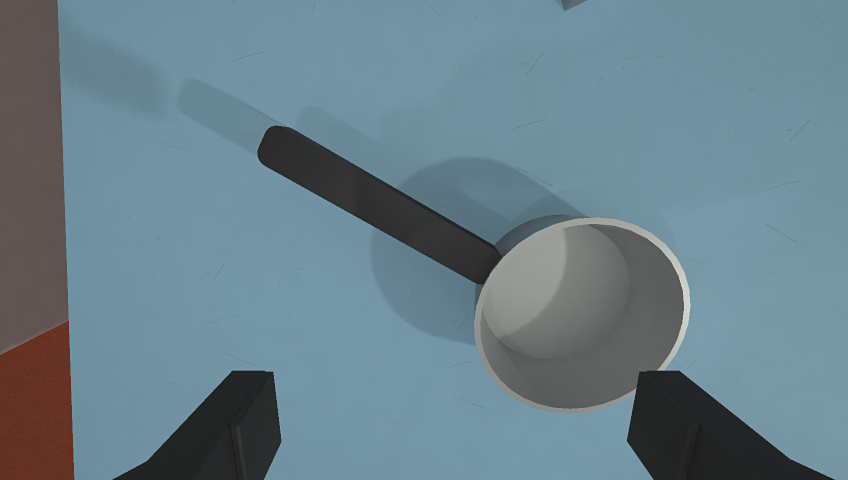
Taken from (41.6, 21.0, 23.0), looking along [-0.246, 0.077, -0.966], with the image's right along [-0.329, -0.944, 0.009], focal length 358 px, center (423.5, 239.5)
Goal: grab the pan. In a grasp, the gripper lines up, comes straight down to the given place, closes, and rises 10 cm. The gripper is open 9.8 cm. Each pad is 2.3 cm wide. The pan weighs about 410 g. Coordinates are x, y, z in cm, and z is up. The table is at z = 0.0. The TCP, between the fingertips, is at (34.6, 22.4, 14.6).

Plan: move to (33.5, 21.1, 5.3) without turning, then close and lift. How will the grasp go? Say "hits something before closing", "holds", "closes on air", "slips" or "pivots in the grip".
closes on air
